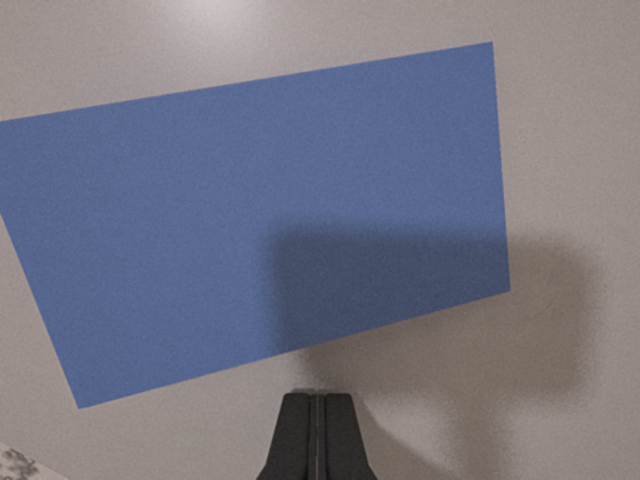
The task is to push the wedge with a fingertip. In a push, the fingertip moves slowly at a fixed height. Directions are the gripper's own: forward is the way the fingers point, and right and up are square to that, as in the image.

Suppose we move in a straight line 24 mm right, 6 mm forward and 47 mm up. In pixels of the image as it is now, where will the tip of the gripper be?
(423, 234)

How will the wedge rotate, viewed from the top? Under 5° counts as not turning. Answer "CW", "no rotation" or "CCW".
CCW
